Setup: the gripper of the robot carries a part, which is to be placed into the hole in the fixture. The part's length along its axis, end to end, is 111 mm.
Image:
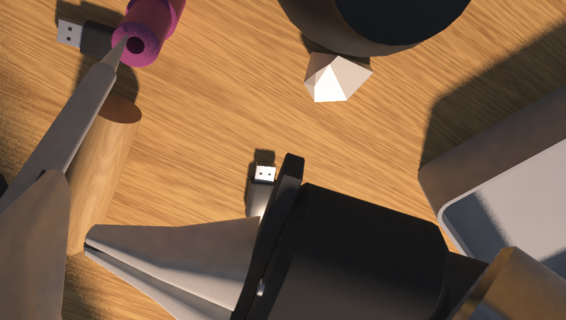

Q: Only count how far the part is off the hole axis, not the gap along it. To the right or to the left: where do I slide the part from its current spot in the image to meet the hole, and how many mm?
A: To the right, 2.1 mm

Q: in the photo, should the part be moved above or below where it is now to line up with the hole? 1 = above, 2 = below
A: 2

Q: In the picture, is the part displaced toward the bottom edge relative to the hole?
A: No

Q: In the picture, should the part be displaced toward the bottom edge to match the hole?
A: Yes
